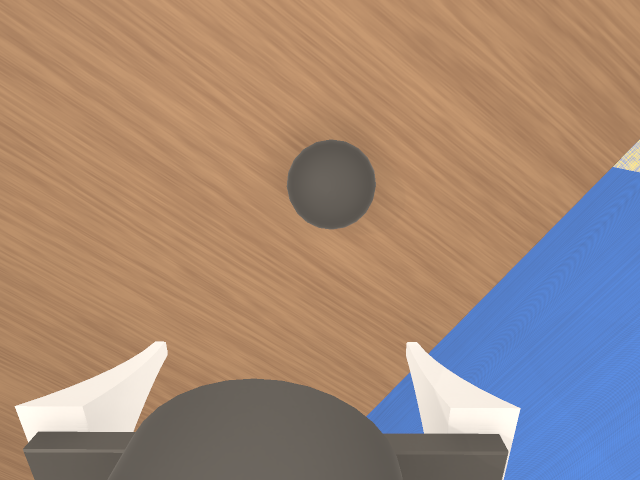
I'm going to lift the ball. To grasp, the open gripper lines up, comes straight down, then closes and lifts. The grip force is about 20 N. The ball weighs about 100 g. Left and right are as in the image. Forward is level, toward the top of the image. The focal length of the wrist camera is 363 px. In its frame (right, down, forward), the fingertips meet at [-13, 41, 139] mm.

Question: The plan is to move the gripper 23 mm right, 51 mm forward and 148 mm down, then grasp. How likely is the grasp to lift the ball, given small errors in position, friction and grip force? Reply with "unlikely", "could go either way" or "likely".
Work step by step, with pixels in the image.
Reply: Open fingertips: [272, 160] and [400, 159]
Their height above the table: 52 mm
Way in: clear.
The fingers overlap it by 11 mm from their tips.
They meet a corner or a slope.
That's too steep for friction to hold.
Answer: unlikely

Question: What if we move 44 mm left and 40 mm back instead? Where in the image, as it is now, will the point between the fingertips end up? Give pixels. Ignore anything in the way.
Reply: [185, 426]
